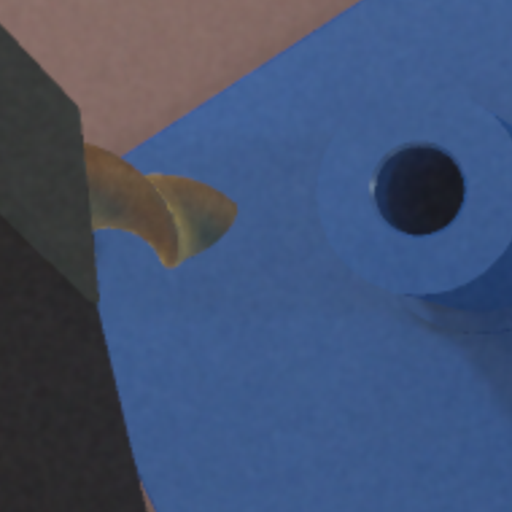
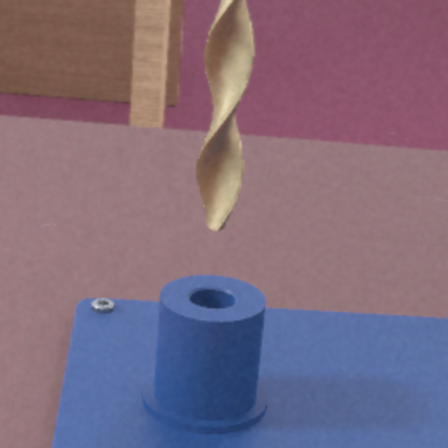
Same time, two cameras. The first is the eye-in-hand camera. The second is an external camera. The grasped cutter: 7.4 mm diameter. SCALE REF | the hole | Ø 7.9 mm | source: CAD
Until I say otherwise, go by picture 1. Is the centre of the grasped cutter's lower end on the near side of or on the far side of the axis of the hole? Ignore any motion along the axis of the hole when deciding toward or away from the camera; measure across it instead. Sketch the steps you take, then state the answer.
Picture 1: leading end at (200, 229), hole at (417, 190)
Picture 2: leading end at (215, 221), hole at (212, 297)
Let g be the gap along the axis, d the offset away from picture 1's camera, and s the offset downward in picture 1
s ≈ 9.3 mm
In picture 1 it looks 14.0 mm out along the axis: 0.31 g + 0.95 d - 0.09 s = 14.0
In picture 2 it looks 12.0 mm out along the axis: 0.9 g - 0.3 d - 0.32 s = 12.0
Solving: g = 19.7 mm, d = 9.2 mm
Answer: far side
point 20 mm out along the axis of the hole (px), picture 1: (343, 156)
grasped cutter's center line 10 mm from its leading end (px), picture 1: (149, 214)
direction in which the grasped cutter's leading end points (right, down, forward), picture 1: [0.52, 0.19, 0.83]
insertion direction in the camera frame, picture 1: [0.52, 0.19, 0.83]
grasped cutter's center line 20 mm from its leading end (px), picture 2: (225, 99)
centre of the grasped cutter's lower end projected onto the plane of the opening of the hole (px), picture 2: (206, 332)
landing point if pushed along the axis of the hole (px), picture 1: (286, 254)
